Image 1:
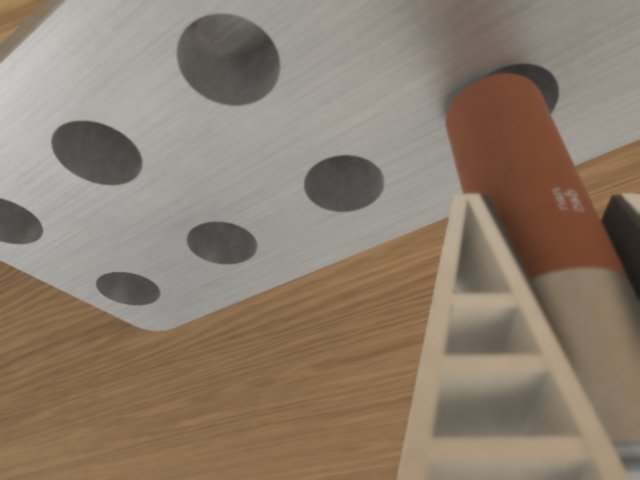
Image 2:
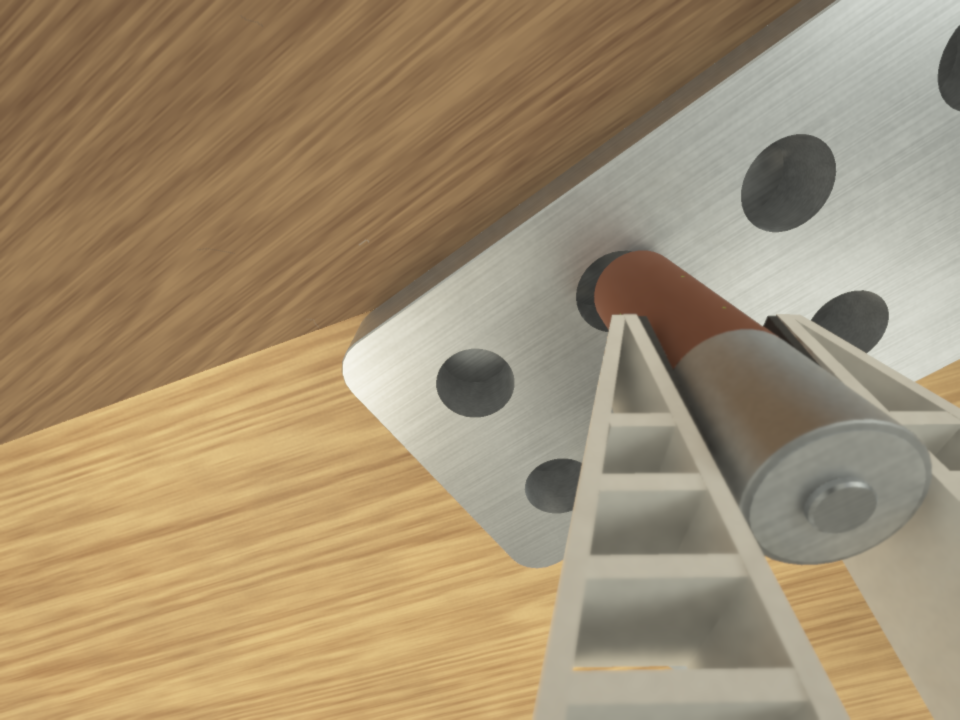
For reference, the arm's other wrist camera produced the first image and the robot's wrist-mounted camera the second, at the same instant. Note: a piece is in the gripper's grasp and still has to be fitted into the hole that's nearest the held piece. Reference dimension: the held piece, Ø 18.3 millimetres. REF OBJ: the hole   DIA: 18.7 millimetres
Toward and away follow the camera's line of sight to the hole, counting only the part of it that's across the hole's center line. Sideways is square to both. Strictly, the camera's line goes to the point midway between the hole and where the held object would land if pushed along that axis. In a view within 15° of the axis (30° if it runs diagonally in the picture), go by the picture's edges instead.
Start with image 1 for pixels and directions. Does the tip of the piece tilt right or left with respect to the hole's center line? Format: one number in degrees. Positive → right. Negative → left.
0
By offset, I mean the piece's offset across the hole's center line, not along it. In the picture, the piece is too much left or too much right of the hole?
Too much left
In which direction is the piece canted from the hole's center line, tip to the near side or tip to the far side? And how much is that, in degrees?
0°
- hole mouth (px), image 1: (508, 105)
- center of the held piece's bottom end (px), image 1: (492, 113)
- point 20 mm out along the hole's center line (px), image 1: (535, 177)
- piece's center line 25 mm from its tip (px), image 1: (526, 208)
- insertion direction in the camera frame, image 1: [0.00, -0.79, 0.62]
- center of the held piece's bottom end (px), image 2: (636, 292)
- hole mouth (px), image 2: (618, 293)
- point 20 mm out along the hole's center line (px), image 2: (648, 327)
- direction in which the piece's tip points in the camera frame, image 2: [-0.01, -0.44, 0.90]
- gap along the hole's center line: 1 mm
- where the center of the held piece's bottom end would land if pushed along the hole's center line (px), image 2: (634, 290)
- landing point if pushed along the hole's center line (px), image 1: (490, 108)
